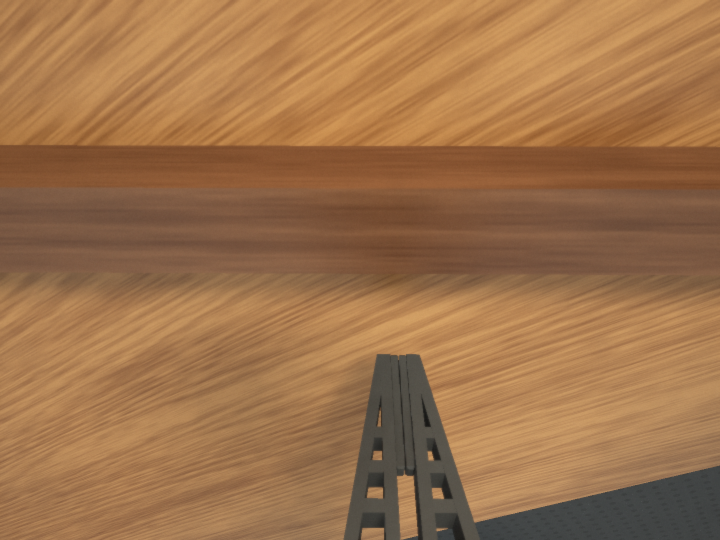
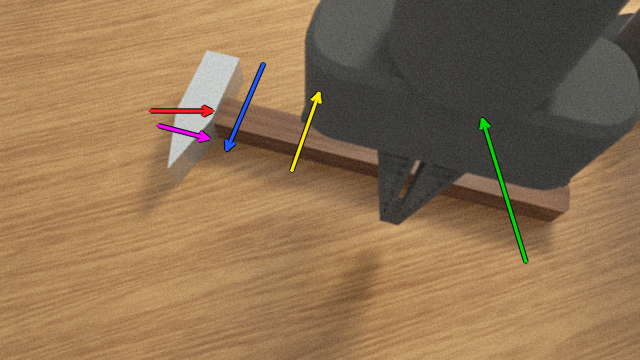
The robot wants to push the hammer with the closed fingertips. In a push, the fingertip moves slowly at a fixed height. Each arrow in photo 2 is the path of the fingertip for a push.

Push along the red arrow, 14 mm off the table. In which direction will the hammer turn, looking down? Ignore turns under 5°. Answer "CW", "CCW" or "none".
none
